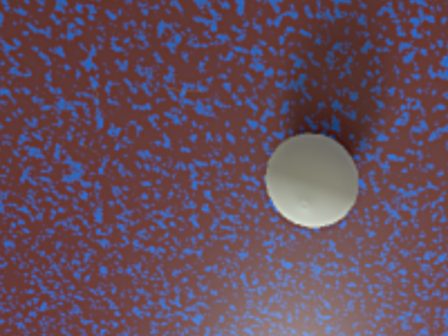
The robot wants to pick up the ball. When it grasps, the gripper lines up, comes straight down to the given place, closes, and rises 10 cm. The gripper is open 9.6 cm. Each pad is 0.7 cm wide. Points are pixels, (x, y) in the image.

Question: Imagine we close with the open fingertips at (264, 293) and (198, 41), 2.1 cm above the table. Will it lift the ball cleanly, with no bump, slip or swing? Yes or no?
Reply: No
